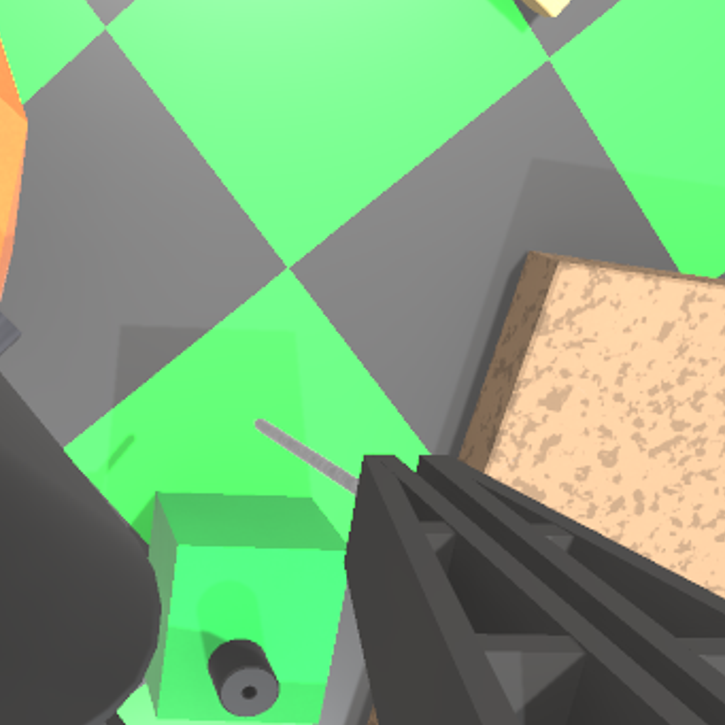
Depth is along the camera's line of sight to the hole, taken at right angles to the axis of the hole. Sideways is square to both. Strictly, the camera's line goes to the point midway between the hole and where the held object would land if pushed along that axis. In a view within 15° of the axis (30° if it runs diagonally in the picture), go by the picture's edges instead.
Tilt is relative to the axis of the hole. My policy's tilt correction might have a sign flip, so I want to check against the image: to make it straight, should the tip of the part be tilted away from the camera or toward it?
The tip should be tilted toward the camera.
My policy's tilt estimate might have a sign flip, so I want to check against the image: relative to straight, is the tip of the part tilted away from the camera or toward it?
The tip is tilted away from the camera.
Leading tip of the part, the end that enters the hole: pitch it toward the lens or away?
Toward the lens
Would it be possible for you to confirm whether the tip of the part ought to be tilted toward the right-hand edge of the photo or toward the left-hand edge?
It ought to be tilted toward the right-hand edge.
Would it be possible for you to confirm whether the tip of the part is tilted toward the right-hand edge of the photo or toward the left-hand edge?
It is tilted toward the left-hand edge.
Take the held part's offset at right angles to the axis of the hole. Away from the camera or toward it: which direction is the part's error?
Toward the camera.
